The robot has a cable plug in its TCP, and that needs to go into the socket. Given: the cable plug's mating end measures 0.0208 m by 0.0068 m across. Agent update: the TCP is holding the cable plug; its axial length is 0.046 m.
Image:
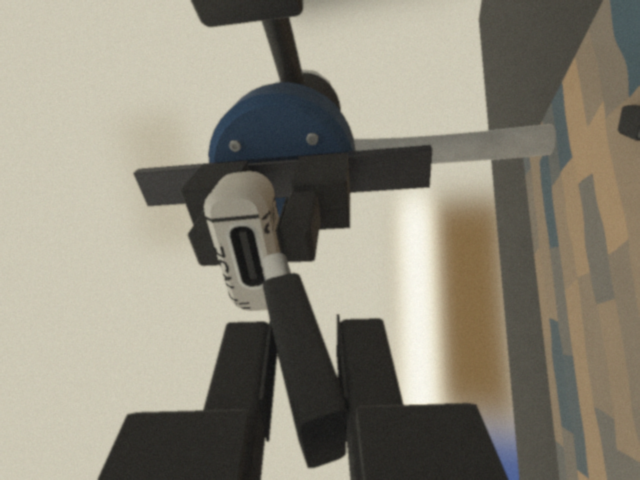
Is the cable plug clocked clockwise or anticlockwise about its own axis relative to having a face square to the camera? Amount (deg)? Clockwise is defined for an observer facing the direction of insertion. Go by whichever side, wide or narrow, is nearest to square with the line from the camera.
5° clockwise
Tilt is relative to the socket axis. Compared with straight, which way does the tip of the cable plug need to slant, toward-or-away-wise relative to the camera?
Away from the camera
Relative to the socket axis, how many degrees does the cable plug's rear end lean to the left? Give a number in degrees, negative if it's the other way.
-20
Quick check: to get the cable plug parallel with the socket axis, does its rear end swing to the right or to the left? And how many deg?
20° left
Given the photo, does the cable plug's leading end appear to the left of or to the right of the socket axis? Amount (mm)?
10 mm right
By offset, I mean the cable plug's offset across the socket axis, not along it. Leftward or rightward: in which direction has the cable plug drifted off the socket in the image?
Rightward
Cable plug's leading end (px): [277, 280]
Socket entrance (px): [247, 257]
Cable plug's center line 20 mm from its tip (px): [294, 336]
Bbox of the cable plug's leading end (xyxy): [262, 252, 291, 304]
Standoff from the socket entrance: 8 mm
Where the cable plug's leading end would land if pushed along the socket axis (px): [280, 265]
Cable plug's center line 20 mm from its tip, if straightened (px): [267, 328]
